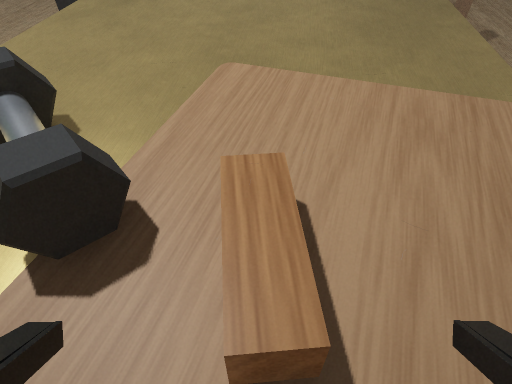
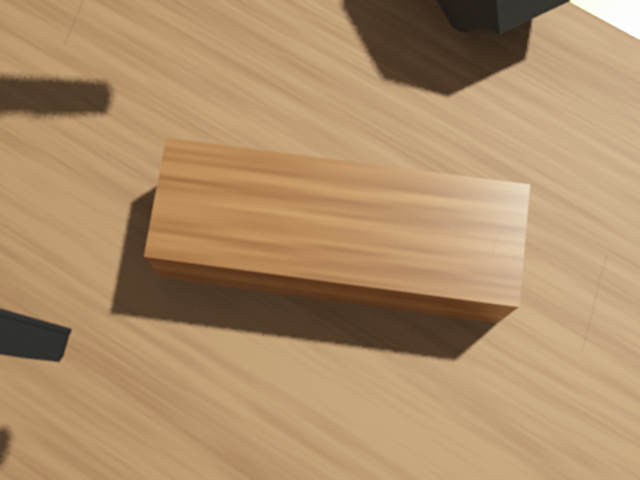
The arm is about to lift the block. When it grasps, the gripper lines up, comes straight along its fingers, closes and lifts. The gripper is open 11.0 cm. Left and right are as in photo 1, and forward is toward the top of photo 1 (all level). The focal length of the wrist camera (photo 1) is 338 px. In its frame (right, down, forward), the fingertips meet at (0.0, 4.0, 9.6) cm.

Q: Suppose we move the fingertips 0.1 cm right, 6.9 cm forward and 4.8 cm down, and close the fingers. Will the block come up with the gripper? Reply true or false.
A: true

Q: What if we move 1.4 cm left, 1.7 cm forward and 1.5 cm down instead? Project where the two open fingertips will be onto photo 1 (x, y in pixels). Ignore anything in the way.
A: (62, 302) and (375, 302)

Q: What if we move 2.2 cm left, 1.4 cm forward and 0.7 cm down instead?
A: (22, 301) and (358, 300)
